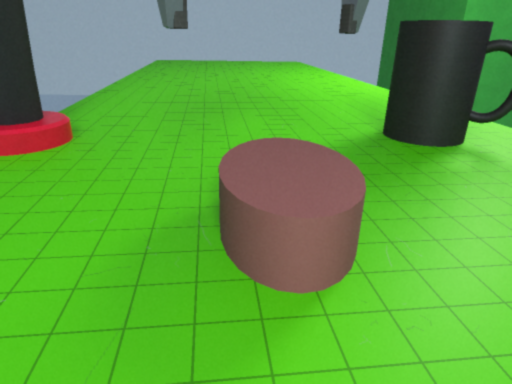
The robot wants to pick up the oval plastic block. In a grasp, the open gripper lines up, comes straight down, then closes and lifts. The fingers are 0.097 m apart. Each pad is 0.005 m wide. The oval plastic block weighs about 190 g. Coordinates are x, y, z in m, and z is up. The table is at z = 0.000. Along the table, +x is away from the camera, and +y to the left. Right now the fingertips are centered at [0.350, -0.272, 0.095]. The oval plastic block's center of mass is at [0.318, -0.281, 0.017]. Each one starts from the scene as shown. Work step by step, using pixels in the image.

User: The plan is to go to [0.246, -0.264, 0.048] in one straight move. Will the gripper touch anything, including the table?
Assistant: Path of the gripper's tip: [274, 31] to [257, 198]
Height above the table: 0.095 m to 0.048 m
Nothing is in the way.
Answer: No.

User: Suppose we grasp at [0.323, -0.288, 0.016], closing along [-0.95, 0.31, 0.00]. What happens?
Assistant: Open fingertips: [274, 237] and [314, 166]
Their height above the table: 0.016 m
Way in: a finger hits the oval plastic block at [268, 199].
Answer: A finger hits the oval plastic block on the way in.

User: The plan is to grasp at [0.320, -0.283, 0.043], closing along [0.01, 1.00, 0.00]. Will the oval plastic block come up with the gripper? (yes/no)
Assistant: Open fingertips: [195, 144] and [392, 149]
Their height above the table: 0.043 m
Way in: clear.
Between the pads: nothing. They close 0.010 m short of it.
Answer: no

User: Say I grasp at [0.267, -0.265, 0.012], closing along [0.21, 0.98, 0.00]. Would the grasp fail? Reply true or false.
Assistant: Open fingertips: [143, 245] and [384, 277]
Their height above the table: 0.012 m
Way in: clear.
The fingers overlap it by 0.022 m from their tips.
They meet a corner or a slope.
That's too steep for friction to hold.
Answer: true

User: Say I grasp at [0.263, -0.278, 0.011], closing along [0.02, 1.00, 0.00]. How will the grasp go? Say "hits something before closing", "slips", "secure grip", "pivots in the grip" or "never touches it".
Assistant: Open fingertips: [165, 263] and [415, 271]
Their height above the table: 0.011 m
Way in: clear.
The fingers overlap it by 0.022 m from their tips.
They meet a corner or a slope.
That's too steep for friction to hold.
Answer: slips
